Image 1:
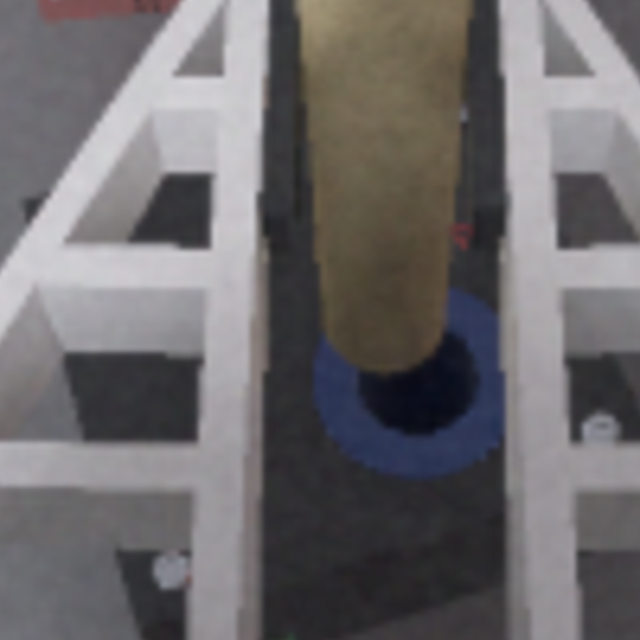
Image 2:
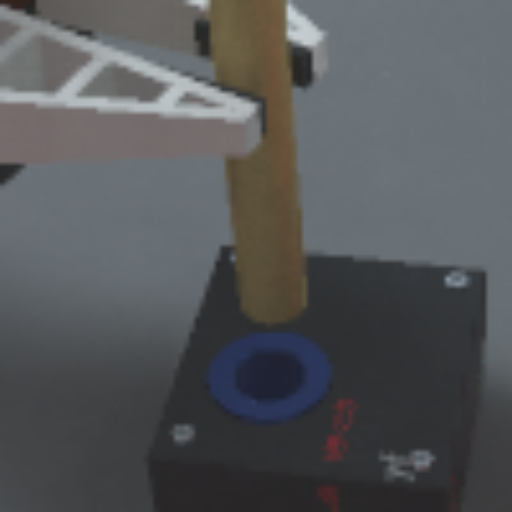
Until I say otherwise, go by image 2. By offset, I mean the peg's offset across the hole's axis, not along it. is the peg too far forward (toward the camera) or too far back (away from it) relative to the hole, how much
too far back, 2.9 mm
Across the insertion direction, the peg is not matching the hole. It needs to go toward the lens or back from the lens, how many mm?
Toward the lens, 2.9 mm.
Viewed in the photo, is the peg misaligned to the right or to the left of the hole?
Right
